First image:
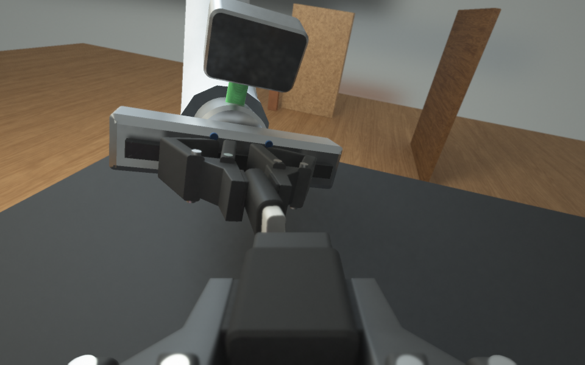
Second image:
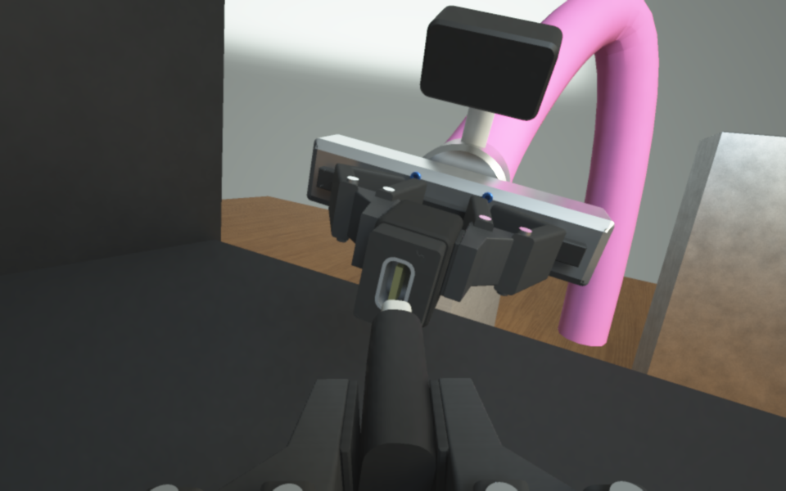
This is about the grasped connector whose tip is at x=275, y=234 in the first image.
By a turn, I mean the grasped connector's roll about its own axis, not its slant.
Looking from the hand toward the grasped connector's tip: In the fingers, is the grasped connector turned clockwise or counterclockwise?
clockwise
